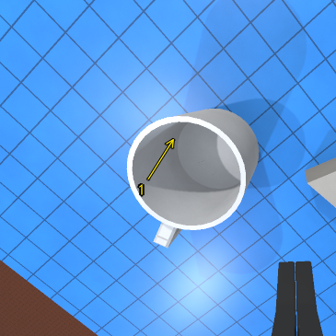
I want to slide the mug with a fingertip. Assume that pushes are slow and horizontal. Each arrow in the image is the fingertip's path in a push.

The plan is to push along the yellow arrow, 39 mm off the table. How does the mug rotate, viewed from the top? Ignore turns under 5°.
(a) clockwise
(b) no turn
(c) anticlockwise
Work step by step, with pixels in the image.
The push goes from (148, 179) to (173, 139).
In the image, it goes mostly up.
The center of mass is at (204, 166).
The push's line passes left of the center of mass.
Pushing up, left of the center of mass, turns it clockwise.
Answer: a
